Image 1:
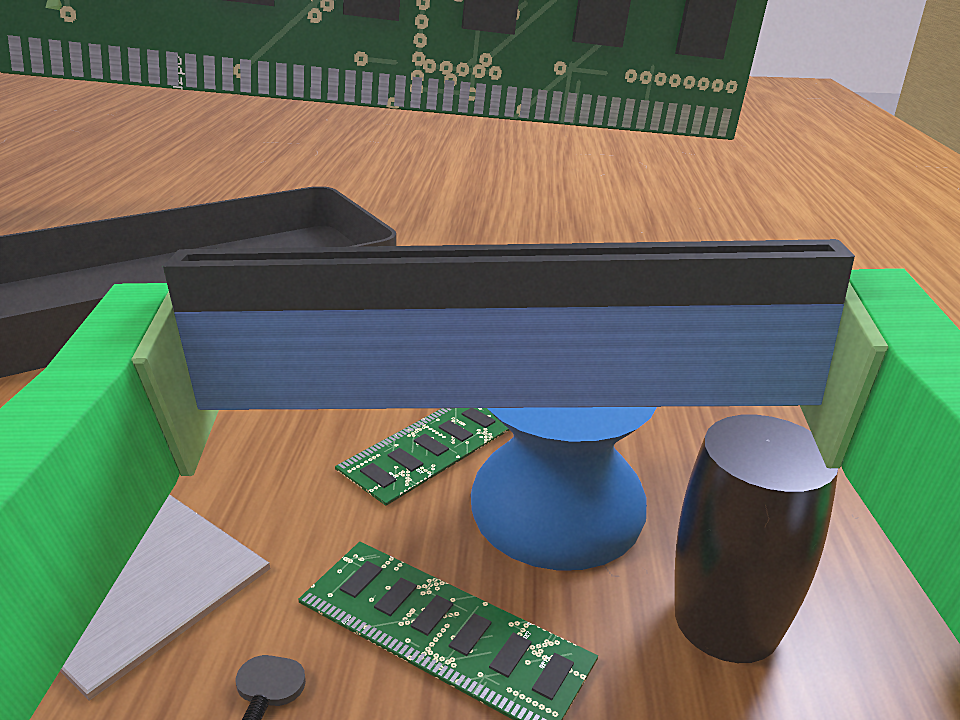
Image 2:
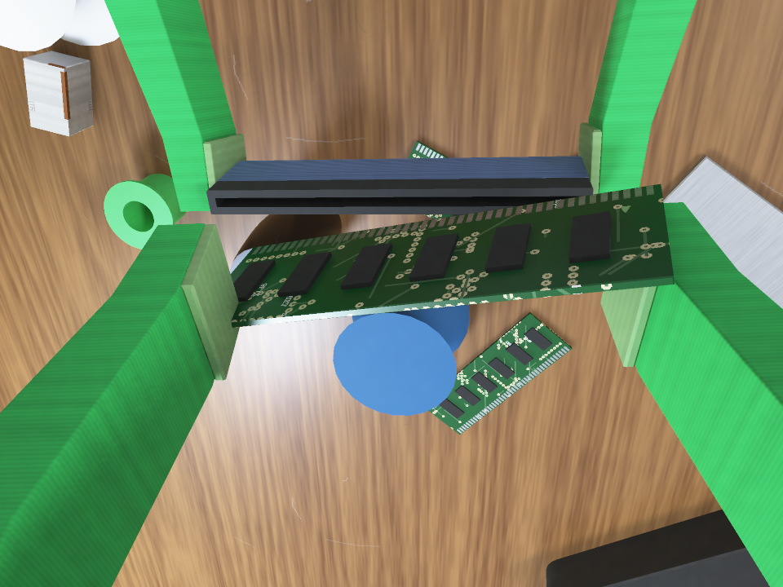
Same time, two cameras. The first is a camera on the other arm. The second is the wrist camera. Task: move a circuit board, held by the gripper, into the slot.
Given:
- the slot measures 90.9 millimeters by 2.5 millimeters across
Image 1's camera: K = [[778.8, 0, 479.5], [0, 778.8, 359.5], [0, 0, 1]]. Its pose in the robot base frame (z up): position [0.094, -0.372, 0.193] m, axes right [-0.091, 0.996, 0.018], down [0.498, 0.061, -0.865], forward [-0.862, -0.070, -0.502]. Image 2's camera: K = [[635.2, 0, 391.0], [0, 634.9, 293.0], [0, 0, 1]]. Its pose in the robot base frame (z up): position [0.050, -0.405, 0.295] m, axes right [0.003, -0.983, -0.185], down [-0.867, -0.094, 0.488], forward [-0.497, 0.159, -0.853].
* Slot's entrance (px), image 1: [502, 252]
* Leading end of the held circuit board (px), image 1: [406, 109]
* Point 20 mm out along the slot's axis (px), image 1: [500, 106]
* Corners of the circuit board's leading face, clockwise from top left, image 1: [21, 75], [25, 73], [713, 137], [719, 139]
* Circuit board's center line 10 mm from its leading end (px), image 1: [412, 22]
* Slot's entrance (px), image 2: [391, 201]
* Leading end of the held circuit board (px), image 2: [431, 222]
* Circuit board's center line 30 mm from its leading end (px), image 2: [393, 304]
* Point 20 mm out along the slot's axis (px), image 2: [378, 236]
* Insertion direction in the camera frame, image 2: [0.14, -0.50, 0.86]
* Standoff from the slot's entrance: 21 mm
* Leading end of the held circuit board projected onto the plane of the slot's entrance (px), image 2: [439, 188]
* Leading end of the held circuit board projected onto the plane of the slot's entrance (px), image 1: [417, 263]
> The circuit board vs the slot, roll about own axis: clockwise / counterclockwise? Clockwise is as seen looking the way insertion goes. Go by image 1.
Counterclockwise
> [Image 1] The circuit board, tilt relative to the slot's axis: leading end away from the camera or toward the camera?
Toward
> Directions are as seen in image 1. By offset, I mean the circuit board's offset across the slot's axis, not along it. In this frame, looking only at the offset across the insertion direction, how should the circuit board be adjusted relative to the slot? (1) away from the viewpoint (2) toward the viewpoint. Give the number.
1
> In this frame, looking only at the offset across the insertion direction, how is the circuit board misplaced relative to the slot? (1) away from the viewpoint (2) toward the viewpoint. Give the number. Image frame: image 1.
2
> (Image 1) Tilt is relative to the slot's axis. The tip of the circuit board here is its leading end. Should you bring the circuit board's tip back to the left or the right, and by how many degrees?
The right, 8.3°
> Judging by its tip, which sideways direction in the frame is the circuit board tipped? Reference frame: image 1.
Left
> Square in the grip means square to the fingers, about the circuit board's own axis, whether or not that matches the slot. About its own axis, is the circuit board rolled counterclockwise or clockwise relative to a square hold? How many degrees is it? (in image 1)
Counterclockwise, 14.8°
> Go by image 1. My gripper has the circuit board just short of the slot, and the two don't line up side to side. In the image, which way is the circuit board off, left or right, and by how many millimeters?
Left, 12 mm
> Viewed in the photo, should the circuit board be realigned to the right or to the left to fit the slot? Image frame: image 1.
Right
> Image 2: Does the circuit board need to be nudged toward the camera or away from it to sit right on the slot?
Away from it
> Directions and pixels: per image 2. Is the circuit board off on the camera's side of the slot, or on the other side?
the camera's side
